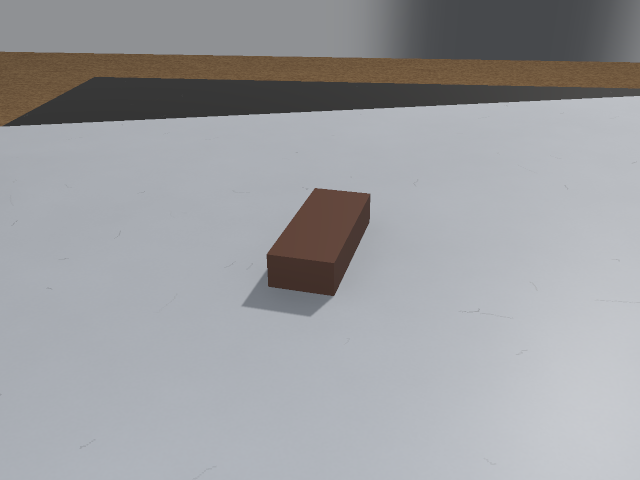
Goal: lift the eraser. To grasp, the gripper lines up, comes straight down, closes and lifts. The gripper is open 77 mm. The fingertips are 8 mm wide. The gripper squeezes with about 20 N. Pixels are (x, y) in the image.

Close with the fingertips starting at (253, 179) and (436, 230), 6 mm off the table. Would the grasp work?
No
